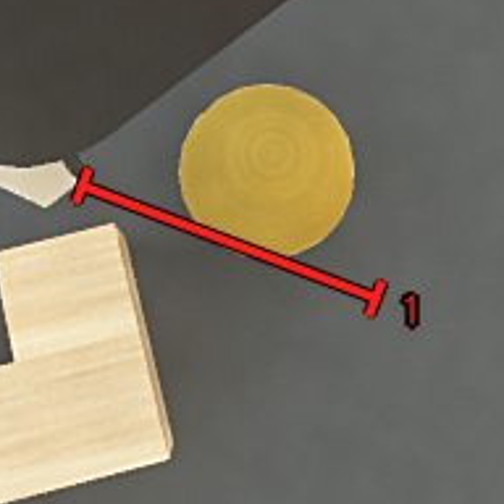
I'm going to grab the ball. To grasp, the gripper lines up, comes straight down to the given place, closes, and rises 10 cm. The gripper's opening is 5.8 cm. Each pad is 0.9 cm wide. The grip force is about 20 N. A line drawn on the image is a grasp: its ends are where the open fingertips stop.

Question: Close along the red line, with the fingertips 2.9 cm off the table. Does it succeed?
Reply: No.
